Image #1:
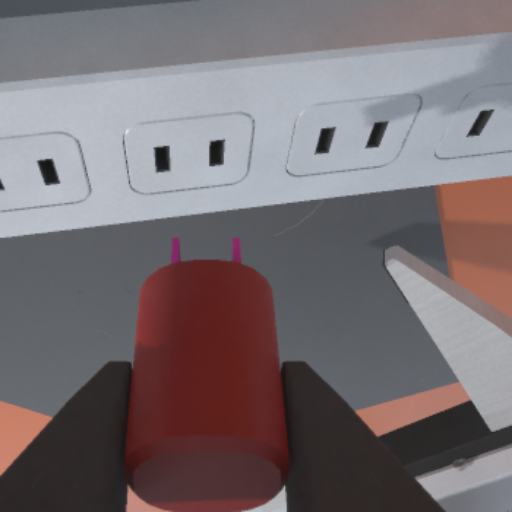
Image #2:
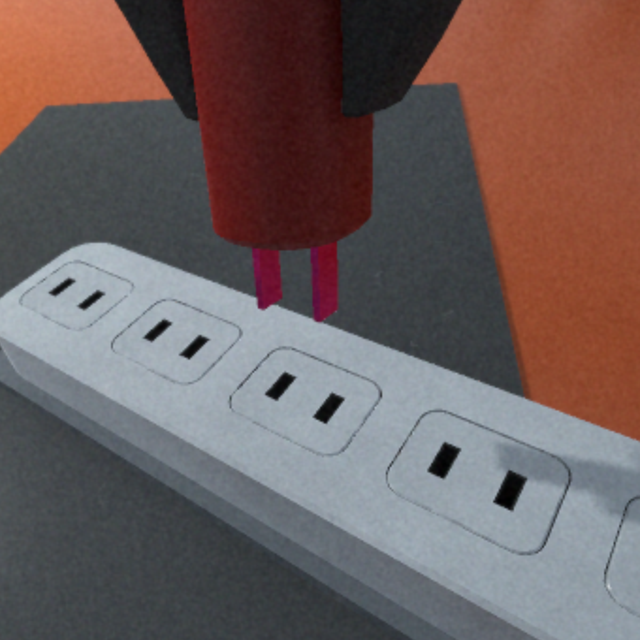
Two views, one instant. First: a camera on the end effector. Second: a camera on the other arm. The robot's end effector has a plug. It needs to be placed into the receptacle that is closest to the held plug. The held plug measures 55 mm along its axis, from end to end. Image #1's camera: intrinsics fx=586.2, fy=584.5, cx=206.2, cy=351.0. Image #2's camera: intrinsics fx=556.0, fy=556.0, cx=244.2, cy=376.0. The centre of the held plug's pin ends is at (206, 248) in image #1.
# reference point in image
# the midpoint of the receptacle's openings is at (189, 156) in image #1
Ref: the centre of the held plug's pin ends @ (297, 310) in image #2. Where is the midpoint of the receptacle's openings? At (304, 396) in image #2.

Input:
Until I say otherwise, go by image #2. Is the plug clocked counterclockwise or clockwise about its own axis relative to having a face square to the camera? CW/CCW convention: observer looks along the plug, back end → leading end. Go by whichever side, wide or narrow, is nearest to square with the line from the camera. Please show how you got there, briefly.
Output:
Across its leading end, its midline runs from (267, 304) to (329, 317)
Square to the camera, that would run from (260, 313) to (334, 307)
So it's rolled about 35° clockwise
So: Clockwise
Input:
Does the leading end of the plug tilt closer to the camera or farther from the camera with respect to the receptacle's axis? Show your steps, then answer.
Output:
If it were straight, the plug would be seen about 49° from end-on
It's seen about 66° from end-on
Its back end leans 66 - 49 = 17° farther from the camera, so its leading end points closer to the camera
So: Closer
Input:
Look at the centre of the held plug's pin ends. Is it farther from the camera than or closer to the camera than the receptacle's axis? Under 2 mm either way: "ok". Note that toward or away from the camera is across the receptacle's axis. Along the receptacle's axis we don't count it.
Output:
ok
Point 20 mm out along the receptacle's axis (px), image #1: (203, 226)
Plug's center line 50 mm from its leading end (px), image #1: (206, 457)
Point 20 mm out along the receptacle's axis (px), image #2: (300, 331)
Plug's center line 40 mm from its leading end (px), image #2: (283, 73)
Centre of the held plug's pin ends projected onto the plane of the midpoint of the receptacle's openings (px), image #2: (302, 396)
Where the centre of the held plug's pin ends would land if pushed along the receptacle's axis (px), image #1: (188, 157)
